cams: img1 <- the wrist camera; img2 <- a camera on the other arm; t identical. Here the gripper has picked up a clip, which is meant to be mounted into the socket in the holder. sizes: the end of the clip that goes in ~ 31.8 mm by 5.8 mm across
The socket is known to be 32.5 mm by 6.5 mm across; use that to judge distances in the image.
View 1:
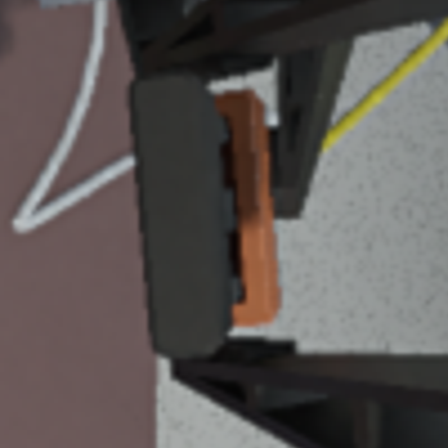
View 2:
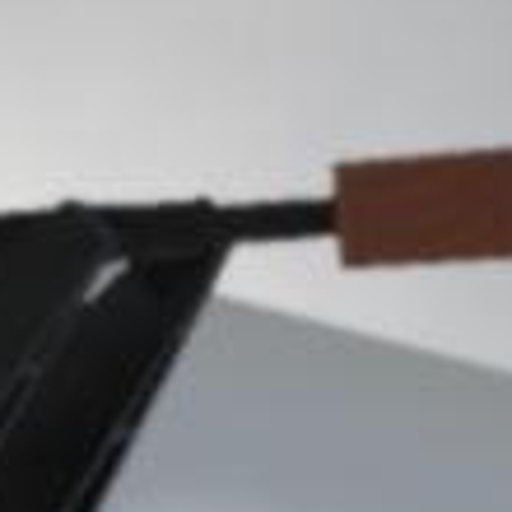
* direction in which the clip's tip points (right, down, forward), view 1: [0.24, -0.09, 0.97]
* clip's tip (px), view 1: [216, 211]
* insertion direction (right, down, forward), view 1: [0.24, -0.09, 0.97]
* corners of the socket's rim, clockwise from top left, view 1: [191, 116], [230, 112], [246, 304], [208, 307]
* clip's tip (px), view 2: [343, 216]
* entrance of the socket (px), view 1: [219, 210]
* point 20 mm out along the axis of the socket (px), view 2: [250, 223]

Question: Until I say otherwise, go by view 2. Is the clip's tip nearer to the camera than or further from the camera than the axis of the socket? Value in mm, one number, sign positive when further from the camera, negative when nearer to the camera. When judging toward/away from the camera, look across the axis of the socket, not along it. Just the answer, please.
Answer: 0.0
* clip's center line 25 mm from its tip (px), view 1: [198, 212]
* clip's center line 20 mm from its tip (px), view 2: [216, 225]
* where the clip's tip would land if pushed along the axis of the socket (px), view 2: [379, 213]
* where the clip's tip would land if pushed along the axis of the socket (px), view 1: [219, 210]
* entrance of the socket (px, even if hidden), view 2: [379, 213]
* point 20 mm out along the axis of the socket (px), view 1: [206, 212]
